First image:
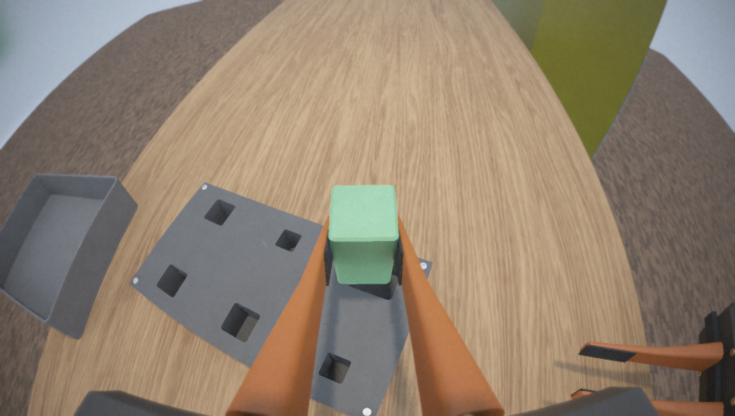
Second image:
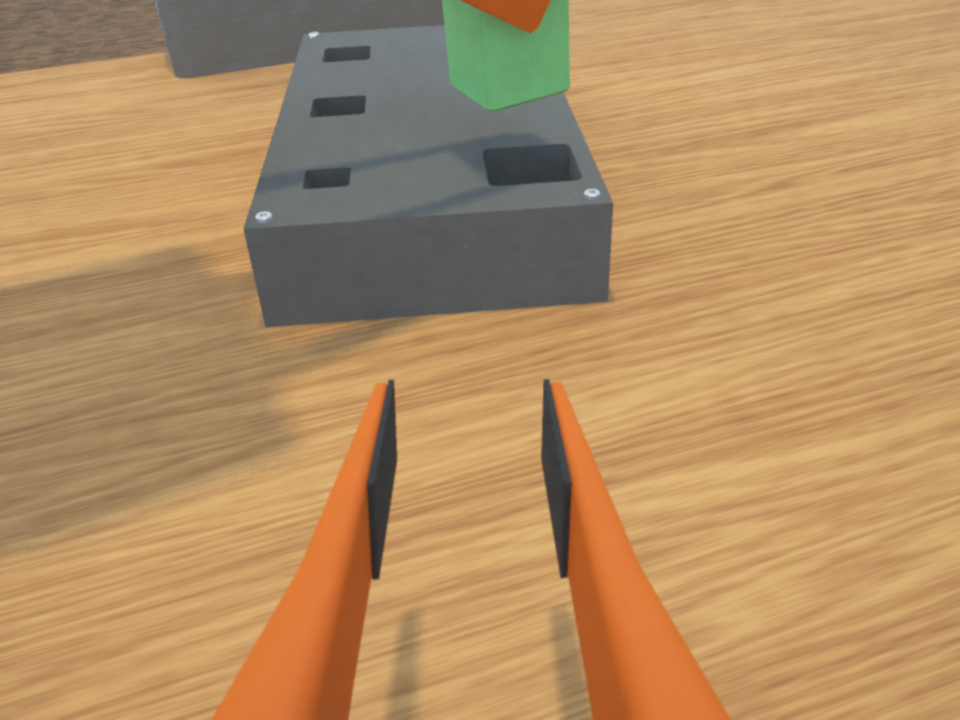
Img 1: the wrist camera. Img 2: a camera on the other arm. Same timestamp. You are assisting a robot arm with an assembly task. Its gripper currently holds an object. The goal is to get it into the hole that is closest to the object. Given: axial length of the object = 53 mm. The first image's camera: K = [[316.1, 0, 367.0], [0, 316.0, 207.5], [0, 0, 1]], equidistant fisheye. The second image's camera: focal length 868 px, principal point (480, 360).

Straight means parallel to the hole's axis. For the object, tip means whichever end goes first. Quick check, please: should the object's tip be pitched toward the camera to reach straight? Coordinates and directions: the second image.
Yes
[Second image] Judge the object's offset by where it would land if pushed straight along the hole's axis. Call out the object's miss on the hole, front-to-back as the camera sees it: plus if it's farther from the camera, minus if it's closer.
+6 mm
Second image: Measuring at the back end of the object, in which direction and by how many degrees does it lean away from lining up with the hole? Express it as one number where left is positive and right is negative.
+2°
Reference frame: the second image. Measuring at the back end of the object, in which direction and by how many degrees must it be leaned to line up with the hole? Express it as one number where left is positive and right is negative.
-2°
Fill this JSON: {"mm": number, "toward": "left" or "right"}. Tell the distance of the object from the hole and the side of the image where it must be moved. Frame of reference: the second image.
{"mm": 6, "toward": "right"}
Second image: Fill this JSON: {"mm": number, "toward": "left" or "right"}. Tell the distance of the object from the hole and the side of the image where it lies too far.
{"mm": 6, "toward": "left"}
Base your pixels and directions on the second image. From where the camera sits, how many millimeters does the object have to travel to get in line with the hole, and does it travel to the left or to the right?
6 mm, to the right
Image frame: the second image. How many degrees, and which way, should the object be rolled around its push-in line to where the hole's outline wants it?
23° clockwise.
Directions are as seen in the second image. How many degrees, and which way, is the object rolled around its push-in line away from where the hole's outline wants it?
23° counterclockwise.
